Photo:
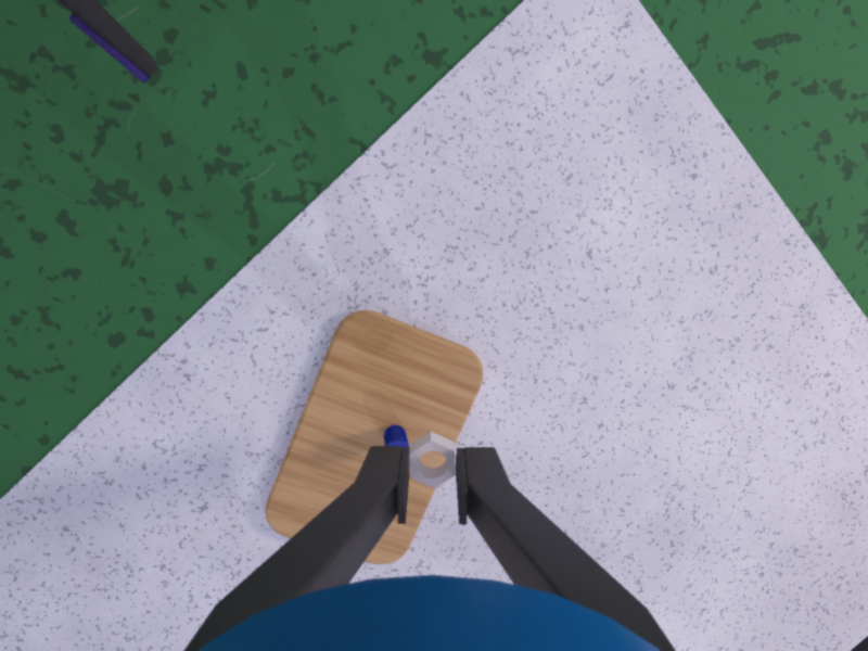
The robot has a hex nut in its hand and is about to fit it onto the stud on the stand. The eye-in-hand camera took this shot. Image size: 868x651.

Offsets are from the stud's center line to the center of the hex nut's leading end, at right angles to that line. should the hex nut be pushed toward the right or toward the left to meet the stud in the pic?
toward the left
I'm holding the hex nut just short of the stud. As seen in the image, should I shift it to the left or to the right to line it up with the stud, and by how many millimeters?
To the left, 10 mm
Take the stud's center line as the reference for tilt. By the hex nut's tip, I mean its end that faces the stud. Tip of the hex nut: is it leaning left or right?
Right.
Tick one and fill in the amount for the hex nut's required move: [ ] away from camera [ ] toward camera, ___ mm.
Away from camera, 4 mm
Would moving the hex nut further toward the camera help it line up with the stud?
No
